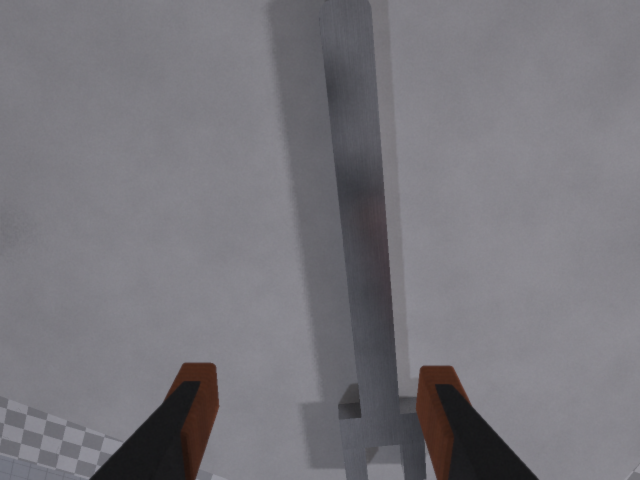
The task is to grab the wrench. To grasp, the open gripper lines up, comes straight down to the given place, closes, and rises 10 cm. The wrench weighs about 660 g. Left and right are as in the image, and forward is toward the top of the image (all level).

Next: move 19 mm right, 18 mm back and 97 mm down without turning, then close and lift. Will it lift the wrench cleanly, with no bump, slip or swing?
Yes.

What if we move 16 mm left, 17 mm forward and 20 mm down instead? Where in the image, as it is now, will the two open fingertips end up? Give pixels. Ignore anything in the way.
[181, 305] and [361, 307]

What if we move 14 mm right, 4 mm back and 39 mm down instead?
[278, 330] and [432, 332]

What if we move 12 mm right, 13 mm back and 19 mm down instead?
[267, 381] and [437, 384]

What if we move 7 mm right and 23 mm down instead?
[254, 344] and [424, 346]

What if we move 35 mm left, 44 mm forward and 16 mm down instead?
[104, 229] and [302, 232]

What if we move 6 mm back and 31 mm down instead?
[238, 346] and [398, 348]

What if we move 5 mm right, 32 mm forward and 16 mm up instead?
[215, 318] and [462, 321]

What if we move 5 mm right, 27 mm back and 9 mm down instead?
[244, 434] and [419, 436]
